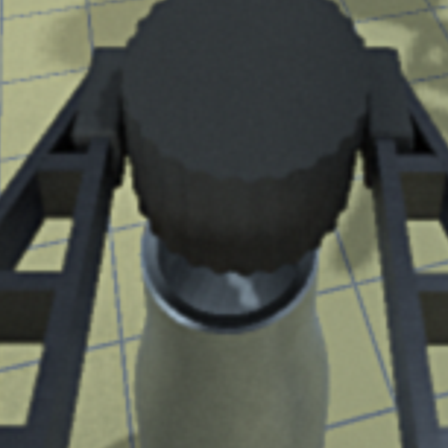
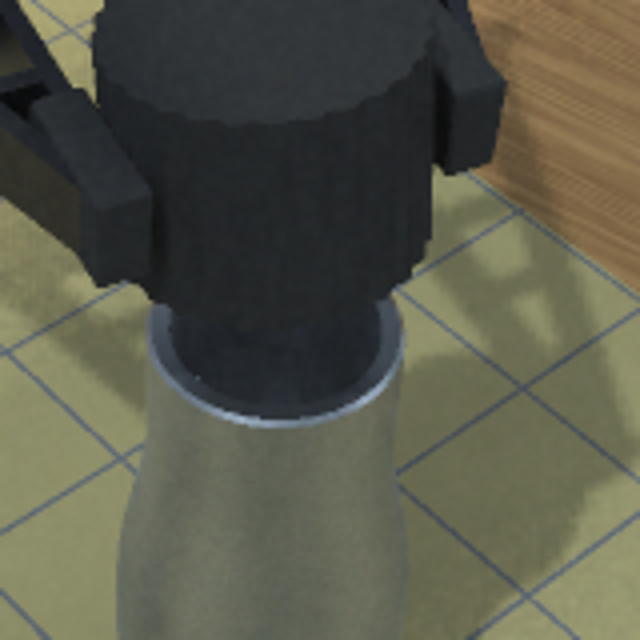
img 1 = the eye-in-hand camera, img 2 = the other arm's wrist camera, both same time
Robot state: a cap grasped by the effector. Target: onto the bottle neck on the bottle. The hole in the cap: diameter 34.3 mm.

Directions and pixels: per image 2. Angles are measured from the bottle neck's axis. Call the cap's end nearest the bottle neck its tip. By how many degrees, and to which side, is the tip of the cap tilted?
5° to the right
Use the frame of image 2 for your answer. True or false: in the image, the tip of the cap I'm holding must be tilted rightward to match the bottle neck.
False
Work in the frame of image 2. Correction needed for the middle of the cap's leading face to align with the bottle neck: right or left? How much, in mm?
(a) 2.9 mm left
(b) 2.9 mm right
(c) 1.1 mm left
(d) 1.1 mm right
d
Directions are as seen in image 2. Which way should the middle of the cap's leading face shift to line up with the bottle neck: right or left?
right
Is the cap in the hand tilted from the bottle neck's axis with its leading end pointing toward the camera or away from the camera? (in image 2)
toward
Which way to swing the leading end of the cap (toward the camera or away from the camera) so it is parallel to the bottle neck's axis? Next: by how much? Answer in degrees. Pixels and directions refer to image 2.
5° away
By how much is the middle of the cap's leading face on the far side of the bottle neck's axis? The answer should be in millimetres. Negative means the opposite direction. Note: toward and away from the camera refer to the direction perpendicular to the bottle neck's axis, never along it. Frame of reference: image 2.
-2.7
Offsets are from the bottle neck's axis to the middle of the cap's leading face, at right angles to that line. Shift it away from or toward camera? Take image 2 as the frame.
Away
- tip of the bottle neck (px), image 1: (230, 240)
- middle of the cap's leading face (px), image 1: (242, 163)
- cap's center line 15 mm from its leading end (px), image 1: (244, 114)
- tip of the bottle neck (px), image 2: (275, 326)
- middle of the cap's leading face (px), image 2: (272, 226)
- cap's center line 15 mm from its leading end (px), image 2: (266, 125)
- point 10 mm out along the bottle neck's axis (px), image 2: (278, 270)
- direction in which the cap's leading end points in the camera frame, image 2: [0.05, 0.76, 0.65]
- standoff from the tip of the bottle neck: 20.1 mm
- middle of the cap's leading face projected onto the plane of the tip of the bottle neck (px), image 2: (266, 341)
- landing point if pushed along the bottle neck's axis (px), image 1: (242, 231)
